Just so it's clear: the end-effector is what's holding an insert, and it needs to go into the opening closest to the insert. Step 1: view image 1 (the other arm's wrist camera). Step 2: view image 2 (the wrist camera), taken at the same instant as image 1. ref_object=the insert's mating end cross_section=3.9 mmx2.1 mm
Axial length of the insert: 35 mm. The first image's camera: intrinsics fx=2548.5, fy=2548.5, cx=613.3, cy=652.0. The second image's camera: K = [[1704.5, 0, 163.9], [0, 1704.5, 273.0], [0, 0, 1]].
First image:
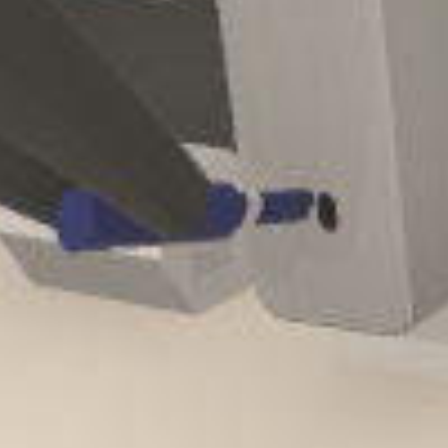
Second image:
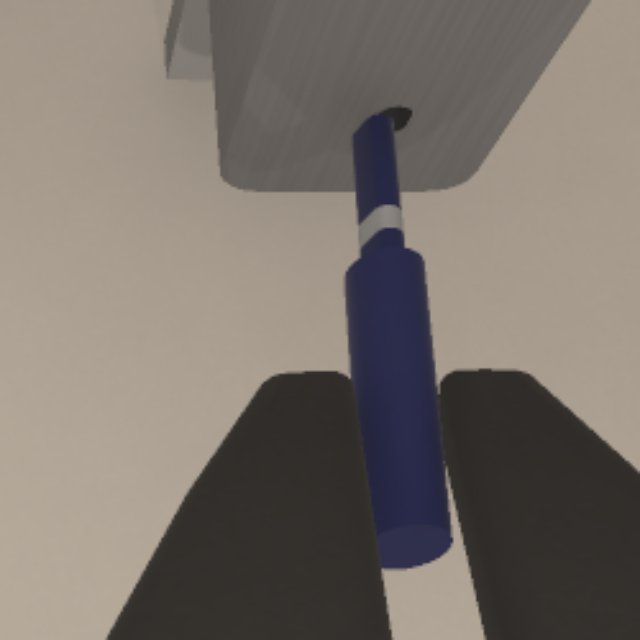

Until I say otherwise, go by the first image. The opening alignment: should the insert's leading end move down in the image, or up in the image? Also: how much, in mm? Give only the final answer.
1.8 mm down
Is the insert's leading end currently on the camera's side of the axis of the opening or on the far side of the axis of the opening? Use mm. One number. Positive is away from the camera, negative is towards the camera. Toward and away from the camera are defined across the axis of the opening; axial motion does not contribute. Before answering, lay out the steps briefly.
The first image: leading end at [305, 205], opening at [327, 212]
The second image: leading end at [372, 129], opening at [392, 120]
Let g be the gap along the axis, d the offset away from the first image's camera, and s the offset downward in the first image
s ≈ -1.8 mm
In the first image it looks 1.7 mm out along the axis: 0.65 g + 0.76 d = 1.7
In the second image it looks -1.6 mm across the axis (right is positive): -0.98 d + 0.21 s = -1.6
Solving: g = 1.2 mm, d = 1.2 mm
Answer: 1.2
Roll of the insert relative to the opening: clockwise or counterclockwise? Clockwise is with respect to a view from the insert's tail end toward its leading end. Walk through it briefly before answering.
Across its leading end, its midline runs from [299, 220] to [311, 189]
Matched to the opening, that would run from [304, 223] to [305, 187]
So it's rolled about 23° clockwise
Answer: Clockwise
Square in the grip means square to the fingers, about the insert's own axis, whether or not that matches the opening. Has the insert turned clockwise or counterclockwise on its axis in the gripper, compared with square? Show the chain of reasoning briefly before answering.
Across its leading end, its midline runs from [299, 220] to [311, 189]
Square in the fingers, that would run from [306, 223] to [303, 187]
So it's rolled about 31° clockwise
Answer: Clockwise
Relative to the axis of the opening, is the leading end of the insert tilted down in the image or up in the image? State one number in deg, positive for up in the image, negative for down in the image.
-15
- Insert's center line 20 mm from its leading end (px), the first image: [178, 213]
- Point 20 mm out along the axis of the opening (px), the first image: [217, 272]
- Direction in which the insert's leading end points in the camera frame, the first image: [0.56, -0.19, 0.81]
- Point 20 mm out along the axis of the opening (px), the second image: [419, 371]
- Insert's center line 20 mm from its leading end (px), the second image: [390, 352]
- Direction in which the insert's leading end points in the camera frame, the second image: [0.01, -0.81, 0.59]
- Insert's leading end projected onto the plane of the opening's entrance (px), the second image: [370, 113]
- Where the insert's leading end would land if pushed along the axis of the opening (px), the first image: [311, 201]
